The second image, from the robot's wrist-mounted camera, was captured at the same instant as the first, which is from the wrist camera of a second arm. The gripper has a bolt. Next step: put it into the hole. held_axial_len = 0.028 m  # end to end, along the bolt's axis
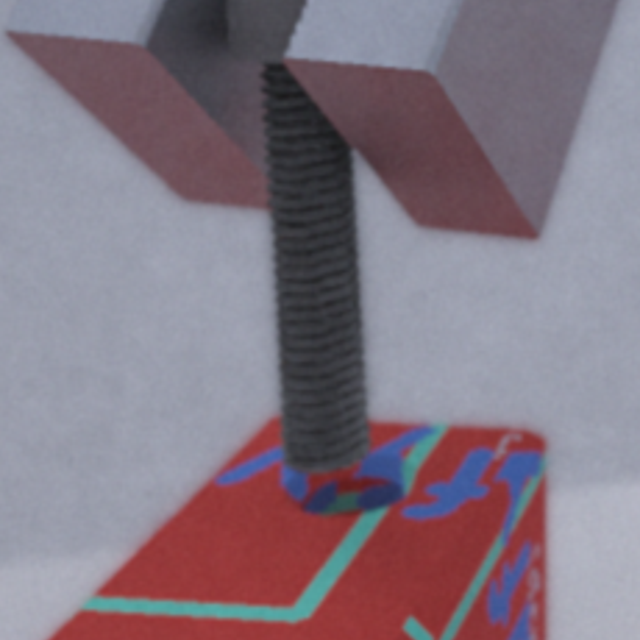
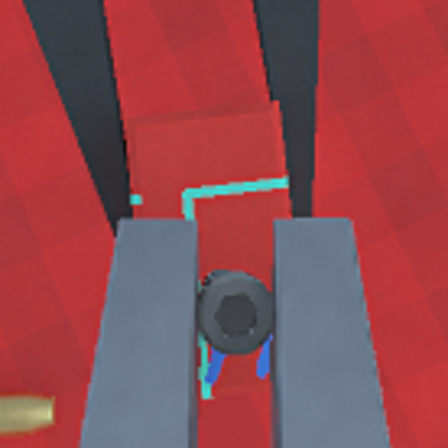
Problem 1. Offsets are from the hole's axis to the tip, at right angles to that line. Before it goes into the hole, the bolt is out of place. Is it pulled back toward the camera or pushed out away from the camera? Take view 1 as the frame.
Pulled back
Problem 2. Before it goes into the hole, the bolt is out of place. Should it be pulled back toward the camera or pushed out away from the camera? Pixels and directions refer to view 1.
Pushed out
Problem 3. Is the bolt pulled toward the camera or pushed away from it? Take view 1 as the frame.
pulled
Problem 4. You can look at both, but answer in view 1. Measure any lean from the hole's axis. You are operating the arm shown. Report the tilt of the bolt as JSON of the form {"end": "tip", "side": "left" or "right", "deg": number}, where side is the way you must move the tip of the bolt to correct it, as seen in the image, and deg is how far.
{"end": "tip", "side": "left", "deg": 2}
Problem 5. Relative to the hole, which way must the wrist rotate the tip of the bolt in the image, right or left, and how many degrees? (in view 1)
Left, 2 degrees
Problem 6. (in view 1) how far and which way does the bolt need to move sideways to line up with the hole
1.4 mm right
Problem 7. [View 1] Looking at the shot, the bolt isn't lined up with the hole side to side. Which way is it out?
Left
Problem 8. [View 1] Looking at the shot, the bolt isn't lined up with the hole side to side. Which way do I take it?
Right
